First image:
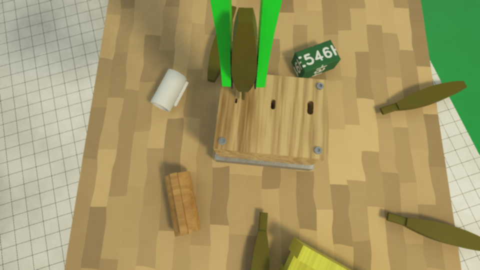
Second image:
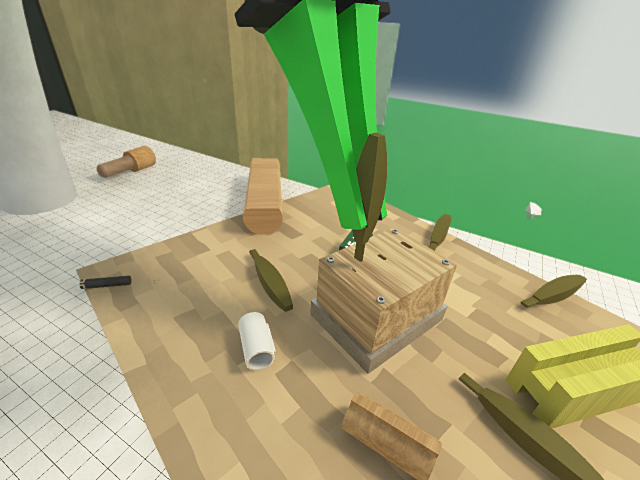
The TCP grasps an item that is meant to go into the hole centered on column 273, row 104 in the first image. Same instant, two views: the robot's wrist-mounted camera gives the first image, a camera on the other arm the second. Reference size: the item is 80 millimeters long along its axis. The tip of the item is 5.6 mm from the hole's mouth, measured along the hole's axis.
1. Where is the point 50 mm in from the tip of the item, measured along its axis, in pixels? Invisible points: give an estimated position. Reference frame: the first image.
(244, 57)
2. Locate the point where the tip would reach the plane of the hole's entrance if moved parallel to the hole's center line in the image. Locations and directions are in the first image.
(243, 98)
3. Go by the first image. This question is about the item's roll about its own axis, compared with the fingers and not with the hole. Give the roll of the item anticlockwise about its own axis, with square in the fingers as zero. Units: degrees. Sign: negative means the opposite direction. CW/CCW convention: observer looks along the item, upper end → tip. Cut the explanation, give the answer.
0
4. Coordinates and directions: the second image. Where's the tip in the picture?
(358, 259)
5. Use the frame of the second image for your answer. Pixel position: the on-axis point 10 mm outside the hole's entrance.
(384, 244)
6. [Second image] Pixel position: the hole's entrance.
(381, 256)
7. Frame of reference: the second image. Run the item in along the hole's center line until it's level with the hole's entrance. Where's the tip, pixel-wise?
(357, 265)
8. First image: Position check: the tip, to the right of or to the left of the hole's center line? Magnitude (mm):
Left, 21 mm
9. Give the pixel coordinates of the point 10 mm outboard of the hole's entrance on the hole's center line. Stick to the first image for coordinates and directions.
(275, 99)
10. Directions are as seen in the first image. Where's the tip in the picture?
(243, 95)
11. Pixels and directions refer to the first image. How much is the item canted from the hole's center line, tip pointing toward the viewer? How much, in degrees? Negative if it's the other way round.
0
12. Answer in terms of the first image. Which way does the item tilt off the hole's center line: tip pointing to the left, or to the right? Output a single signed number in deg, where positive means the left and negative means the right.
0
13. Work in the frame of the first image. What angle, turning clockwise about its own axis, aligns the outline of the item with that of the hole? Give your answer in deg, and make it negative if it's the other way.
4
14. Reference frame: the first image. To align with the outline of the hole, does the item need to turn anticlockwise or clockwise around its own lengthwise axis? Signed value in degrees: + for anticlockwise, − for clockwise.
-4
